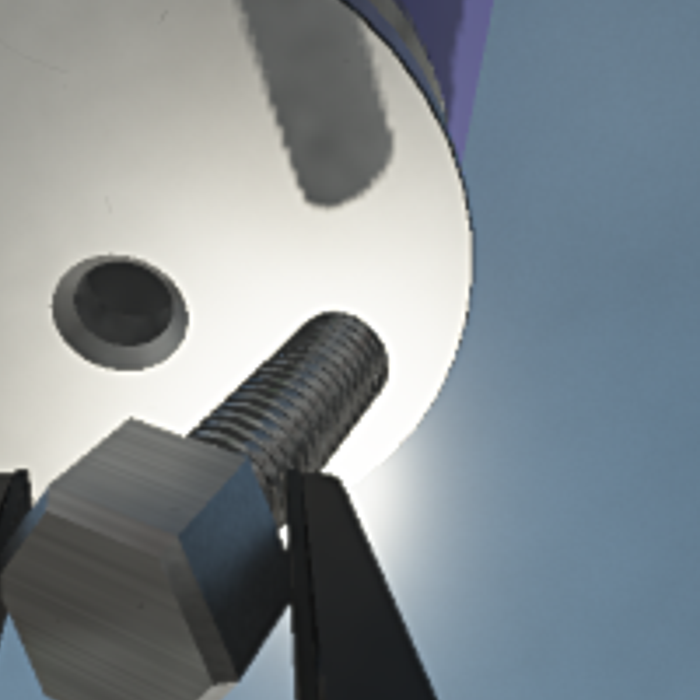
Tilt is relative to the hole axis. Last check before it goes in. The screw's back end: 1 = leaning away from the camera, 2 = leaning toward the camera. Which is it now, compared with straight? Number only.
2
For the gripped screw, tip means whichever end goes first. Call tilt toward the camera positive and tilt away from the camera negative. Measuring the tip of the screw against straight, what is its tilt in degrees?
-6°
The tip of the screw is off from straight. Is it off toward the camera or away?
away
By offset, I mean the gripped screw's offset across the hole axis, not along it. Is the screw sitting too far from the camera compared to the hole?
No
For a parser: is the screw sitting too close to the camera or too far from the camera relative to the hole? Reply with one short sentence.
It is too close to the camera.
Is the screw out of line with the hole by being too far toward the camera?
Yes
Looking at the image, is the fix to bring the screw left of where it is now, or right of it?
The fix is to bring it left.
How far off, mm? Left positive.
-23.2 mm
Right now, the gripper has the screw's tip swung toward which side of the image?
Right
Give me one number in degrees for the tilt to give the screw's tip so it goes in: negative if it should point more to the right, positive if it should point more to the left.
+23°
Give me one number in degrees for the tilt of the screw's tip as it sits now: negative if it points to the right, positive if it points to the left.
-23°
